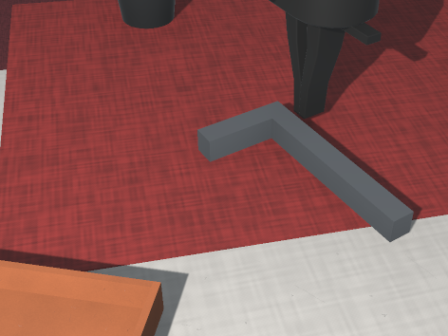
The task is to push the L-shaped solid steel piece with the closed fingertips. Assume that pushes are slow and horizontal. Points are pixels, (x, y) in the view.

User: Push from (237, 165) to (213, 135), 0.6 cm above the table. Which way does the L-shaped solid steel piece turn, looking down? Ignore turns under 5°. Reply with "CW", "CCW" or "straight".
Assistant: CW

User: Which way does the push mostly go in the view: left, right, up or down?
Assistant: up
